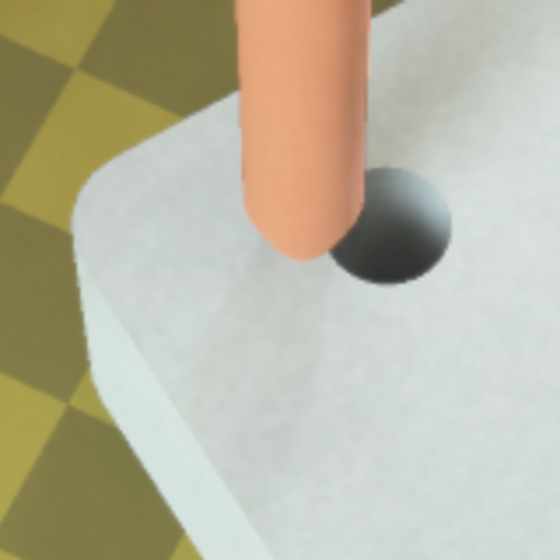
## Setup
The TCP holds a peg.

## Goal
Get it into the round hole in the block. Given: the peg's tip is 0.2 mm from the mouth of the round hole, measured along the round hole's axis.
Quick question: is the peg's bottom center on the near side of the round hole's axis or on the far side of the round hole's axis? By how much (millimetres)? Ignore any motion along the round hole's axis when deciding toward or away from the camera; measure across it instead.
near side, 0.3 mm
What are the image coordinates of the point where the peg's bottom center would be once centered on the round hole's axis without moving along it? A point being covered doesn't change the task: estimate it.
(387, 224)
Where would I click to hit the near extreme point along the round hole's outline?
(385, 285)
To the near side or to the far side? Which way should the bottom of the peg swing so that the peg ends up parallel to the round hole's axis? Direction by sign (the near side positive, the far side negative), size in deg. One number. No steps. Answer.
0.0
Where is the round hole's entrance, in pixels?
(387, 225)
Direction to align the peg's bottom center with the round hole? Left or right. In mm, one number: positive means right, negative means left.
3.9
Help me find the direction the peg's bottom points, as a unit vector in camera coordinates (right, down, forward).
[-0.01, 0.27, 0.96]
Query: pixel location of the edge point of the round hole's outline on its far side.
(388, 167)
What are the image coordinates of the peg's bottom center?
(303, 228)
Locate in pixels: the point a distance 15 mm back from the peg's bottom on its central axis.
(303, 58)
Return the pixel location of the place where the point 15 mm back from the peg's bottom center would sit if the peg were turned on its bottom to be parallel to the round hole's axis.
(302, 58)
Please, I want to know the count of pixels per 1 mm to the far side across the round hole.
19.6
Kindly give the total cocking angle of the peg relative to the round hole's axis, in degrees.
0.2°
